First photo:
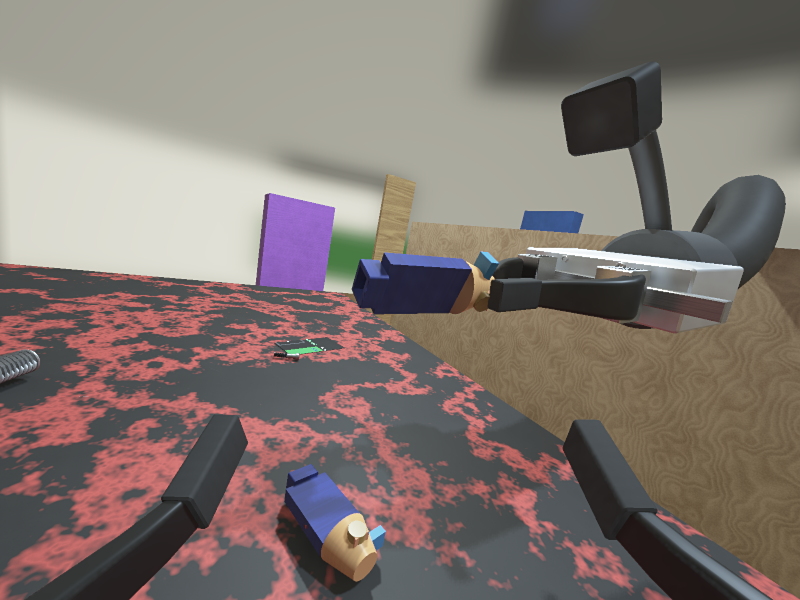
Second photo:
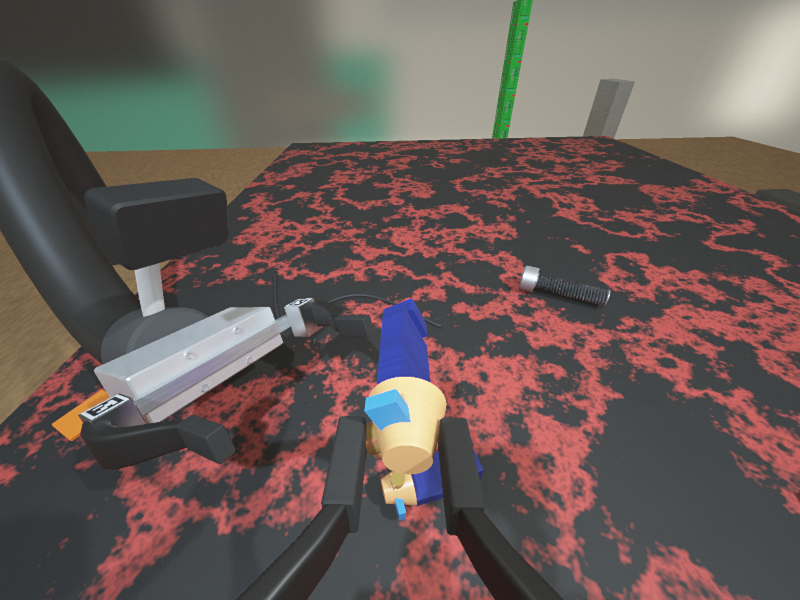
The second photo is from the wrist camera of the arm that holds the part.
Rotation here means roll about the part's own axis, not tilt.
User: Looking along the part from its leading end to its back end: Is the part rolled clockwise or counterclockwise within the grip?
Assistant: Clockwise

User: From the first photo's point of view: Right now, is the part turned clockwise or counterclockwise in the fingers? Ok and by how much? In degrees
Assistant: Clockwise, 26°

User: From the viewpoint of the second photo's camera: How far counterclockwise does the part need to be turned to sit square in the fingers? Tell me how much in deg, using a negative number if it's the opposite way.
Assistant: -26
